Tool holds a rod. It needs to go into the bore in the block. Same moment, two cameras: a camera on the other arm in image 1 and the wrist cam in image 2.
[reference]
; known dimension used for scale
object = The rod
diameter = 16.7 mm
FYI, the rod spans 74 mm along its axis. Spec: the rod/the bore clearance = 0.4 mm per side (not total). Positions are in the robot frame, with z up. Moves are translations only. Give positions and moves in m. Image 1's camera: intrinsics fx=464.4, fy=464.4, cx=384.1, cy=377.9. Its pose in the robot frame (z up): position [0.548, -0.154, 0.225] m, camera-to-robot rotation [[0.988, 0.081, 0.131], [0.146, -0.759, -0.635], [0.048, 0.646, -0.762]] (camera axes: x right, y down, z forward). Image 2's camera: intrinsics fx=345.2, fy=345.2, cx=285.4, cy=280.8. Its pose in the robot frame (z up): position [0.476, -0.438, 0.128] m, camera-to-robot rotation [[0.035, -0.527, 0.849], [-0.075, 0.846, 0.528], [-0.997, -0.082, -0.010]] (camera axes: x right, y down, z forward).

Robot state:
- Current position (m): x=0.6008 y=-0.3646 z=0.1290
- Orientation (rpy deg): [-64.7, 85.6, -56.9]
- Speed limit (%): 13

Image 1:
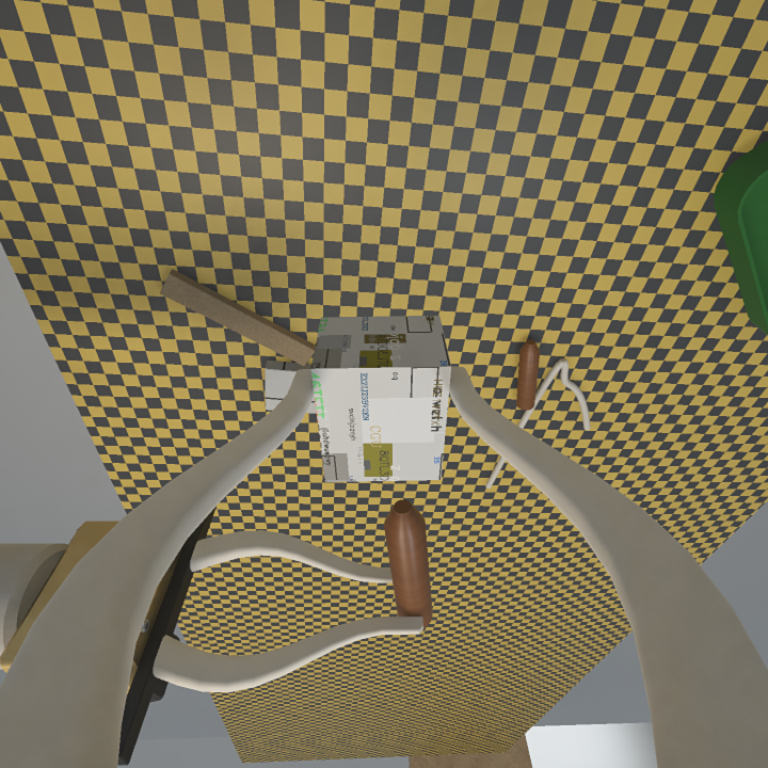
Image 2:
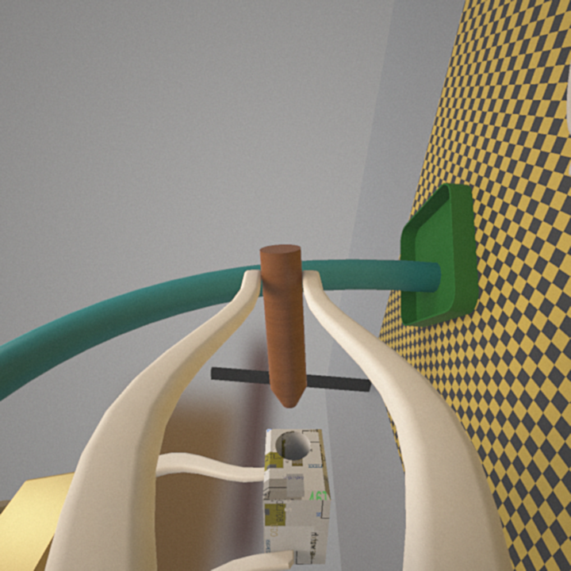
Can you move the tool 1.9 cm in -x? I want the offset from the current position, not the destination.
x=-0.0190 y=0.0000 z=0.0000
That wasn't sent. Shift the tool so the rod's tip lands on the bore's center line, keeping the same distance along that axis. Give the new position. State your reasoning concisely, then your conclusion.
Now at x=0.6008 y=-0.3646 z=0.1290
Move by x=-0.0006 y=-0.0002 z=-0.0019
x: 0.6008 - 0.0006 = 0.6002
y: -0.3646 - 0.0002 = -0.3648
z: 0.1290 - 0.0019 = 0.1271
Answer: x=0.6002 y=-0.3648 z=0.1271
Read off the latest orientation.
[-64.7, 85.6, -56.9]
